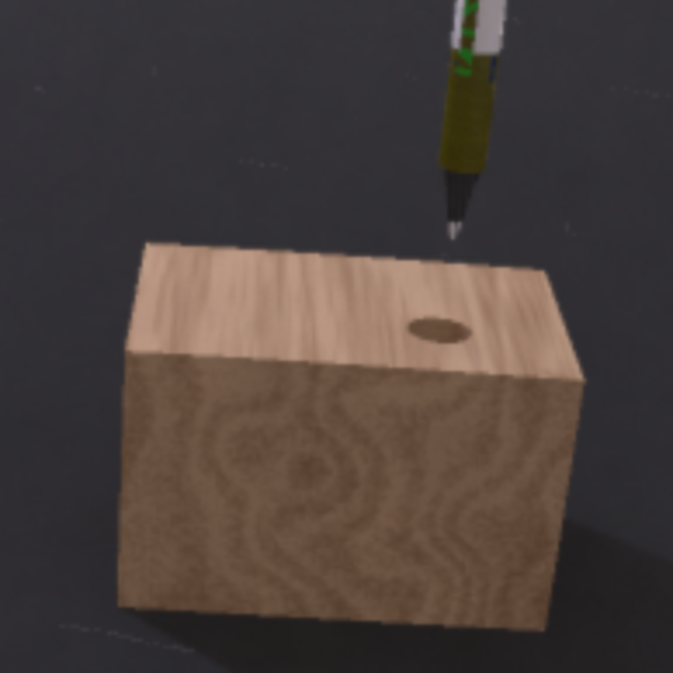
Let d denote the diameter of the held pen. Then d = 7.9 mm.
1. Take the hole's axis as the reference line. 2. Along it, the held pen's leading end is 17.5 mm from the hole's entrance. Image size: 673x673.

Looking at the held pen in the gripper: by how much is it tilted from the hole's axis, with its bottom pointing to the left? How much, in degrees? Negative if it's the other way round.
0.4

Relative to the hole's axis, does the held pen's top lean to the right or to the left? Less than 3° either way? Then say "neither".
neither

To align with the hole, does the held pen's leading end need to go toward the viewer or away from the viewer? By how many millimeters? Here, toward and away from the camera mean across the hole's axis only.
1.1 mm away
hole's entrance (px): [439, 330]
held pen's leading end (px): [453, 238]
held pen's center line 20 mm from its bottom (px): [466, 127]
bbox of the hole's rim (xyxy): [406, 317, 472, 343]
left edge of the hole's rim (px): [406, 326]
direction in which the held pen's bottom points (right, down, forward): [-0.09, 0.85, 0.52]
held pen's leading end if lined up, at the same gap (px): [450, 236]
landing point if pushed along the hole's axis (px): [442, 333]
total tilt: 1.0°
